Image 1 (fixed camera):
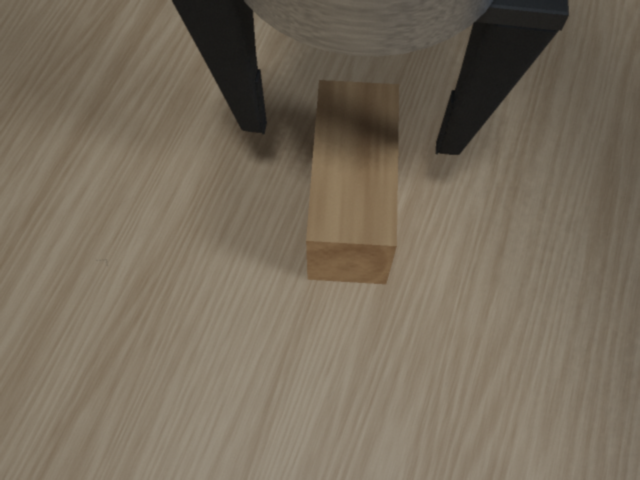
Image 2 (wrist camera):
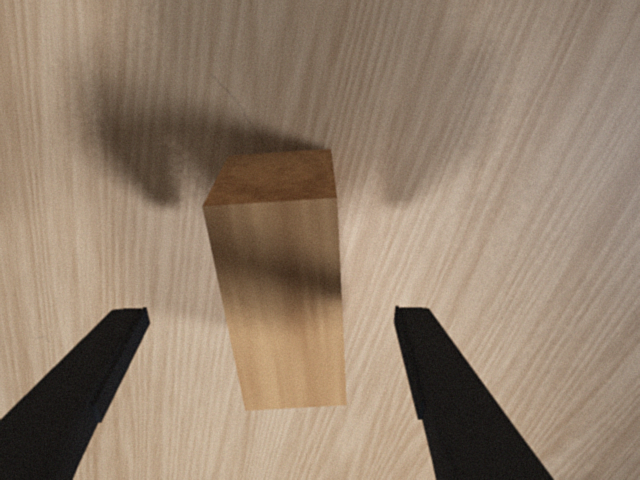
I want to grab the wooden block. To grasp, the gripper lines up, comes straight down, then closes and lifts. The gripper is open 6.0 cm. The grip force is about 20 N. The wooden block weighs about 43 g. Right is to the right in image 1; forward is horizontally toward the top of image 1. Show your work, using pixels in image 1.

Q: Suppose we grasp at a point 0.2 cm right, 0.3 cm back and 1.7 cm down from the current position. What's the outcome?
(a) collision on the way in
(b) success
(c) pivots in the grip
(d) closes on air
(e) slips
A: Open fingertips: (274, 161) and (434, 179)
Their height above the table: 2.3 cm
Way in: clear.
The fingers overlap it by 1.3 cm from their tips.
Width at the pads: 3.0 cm
Once gripped, the pads press on it head-on.
Weight: about 43 g
Center of mass: (352, 182), 0.3 cm horizontally from the middle of where it's gripped
The pads can hold that.
Answer: b
